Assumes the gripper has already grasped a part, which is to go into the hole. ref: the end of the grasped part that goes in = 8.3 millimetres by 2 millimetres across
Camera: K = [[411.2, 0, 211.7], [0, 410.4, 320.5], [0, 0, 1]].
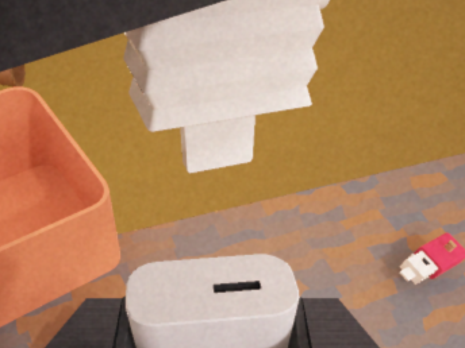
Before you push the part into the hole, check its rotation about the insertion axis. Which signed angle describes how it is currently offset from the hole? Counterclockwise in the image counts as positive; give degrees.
+13°
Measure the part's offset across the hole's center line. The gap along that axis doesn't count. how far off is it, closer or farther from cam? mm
closer, 4.3 mm
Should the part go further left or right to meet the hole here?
right
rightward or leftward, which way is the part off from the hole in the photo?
leftward
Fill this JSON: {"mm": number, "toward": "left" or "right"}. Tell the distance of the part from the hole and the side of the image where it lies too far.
{"mm": 3.3, "toward": "left"}
